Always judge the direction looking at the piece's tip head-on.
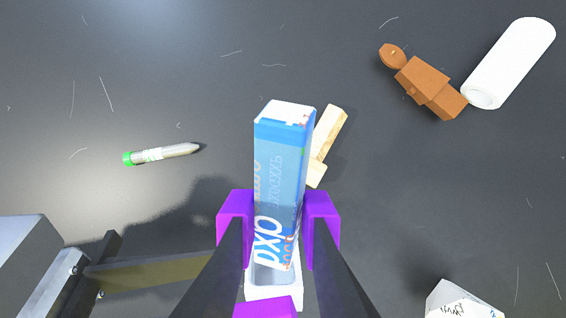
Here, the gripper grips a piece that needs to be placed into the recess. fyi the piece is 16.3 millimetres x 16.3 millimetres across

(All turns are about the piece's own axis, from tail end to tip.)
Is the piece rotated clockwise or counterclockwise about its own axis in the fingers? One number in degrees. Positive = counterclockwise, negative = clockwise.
16.2

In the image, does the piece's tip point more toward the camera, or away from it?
Away
